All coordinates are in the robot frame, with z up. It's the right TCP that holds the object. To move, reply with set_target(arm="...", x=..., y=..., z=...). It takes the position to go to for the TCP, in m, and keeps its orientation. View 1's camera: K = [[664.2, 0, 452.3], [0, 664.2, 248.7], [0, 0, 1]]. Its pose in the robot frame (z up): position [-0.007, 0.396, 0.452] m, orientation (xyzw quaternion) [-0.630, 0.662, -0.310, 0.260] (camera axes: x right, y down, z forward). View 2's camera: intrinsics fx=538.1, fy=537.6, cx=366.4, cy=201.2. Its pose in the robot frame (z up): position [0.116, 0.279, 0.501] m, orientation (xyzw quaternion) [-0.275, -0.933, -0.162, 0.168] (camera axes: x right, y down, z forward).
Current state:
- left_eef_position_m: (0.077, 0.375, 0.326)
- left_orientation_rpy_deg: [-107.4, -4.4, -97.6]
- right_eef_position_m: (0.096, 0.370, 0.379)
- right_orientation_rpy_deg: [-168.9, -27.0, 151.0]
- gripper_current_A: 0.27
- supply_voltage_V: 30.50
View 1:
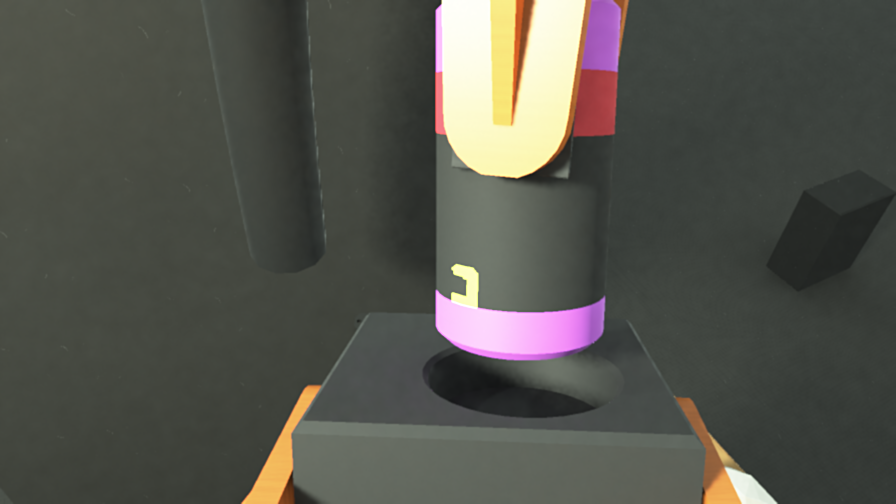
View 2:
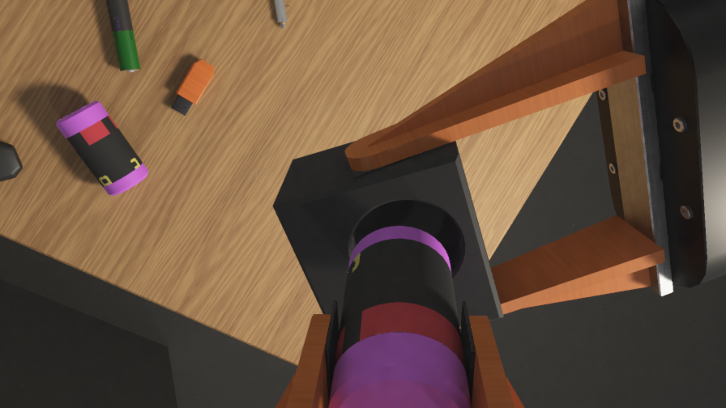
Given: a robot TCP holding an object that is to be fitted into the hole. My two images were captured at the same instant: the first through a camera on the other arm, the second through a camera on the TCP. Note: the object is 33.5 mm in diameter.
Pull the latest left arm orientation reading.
[-107.4, -4.4, -97.6]
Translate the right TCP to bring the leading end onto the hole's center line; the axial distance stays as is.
set_target(arm="right", x=0.093, y=0.370, z=0.380)
